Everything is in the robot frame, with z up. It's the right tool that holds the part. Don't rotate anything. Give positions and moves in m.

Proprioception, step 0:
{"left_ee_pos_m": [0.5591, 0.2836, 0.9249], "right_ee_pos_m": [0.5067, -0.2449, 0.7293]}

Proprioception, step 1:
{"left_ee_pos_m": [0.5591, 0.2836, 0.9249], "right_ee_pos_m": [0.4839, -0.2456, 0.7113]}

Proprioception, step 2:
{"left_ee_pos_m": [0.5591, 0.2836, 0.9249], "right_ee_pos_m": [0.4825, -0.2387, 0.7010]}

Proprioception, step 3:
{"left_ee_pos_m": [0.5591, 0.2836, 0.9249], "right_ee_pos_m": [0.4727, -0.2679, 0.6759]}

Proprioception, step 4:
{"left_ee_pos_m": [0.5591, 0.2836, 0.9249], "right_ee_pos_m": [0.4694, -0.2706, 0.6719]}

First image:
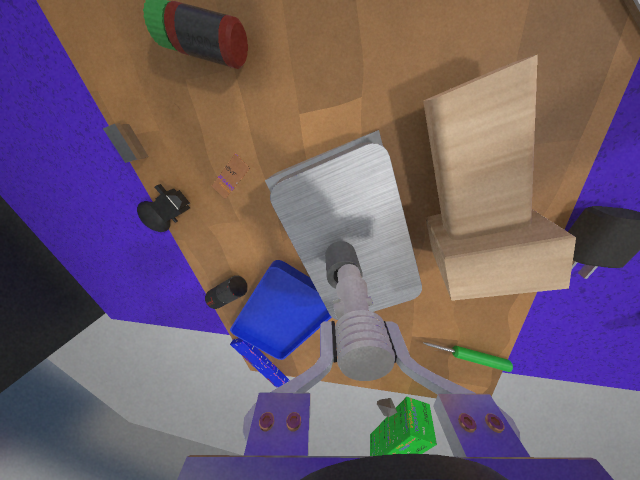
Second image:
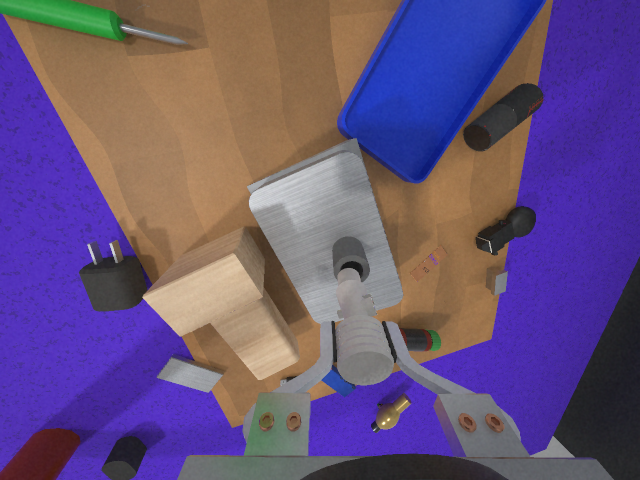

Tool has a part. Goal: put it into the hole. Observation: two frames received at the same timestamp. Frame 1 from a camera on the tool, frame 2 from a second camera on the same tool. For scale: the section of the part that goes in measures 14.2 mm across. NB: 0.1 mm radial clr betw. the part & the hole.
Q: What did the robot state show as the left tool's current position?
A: [0.5591, 0.2836, 0.9249]
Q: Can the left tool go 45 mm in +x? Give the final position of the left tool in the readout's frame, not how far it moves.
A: [0.6041, 0.2836, 0.9249]
